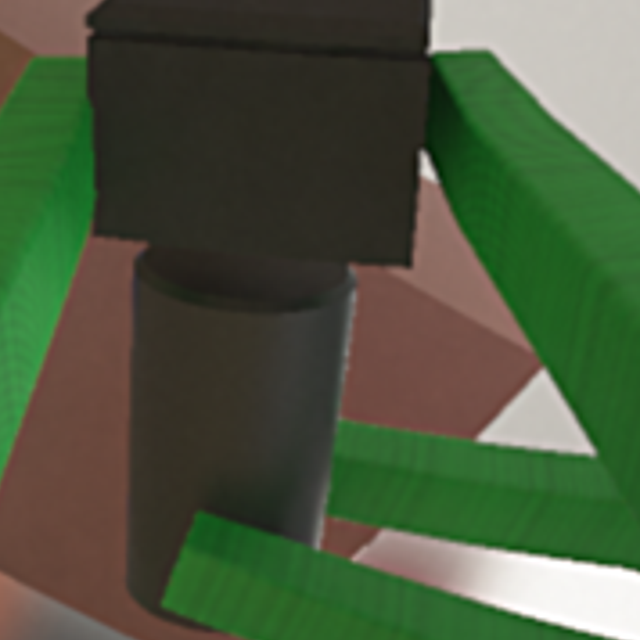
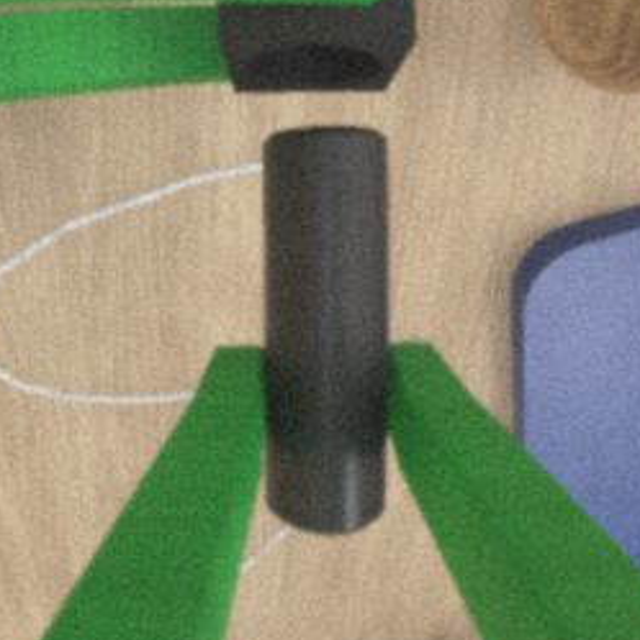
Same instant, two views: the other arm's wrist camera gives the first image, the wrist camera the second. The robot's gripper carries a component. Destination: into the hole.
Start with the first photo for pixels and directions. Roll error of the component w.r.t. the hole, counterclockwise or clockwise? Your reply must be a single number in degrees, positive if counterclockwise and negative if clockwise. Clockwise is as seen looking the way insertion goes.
-5
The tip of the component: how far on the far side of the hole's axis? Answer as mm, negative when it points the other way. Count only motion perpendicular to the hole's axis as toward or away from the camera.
2
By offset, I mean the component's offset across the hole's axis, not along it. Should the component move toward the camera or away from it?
toward
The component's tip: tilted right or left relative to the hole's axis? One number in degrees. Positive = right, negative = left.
2
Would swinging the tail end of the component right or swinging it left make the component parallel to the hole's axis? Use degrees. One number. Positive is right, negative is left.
2
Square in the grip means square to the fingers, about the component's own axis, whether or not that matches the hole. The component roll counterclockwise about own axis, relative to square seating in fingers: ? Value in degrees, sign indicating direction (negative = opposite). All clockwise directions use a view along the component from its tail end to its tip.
-5
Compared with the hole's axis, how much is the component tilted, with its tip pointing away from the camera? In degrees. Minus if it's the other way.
0
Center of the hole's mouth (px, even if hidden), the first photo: (269, 201)
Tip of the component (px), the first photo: (245, 263)
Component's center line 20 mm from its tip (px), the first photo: (235, 389)
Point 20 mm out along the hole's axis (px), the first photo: (264, 338)
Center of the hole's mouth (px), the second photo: (313, 69)
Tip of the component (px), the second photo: (324, 134)
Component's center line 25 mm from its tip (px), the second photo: (325, 292)
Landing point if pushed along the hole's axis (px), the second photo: (322, 73)
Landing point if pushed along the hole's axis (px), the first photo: (247, 193)
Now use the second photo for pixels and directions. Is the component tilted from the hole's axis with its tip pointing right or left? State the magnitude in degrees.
0°
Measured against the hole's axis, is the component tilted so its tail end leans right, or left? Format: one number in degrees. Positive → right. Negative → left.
0
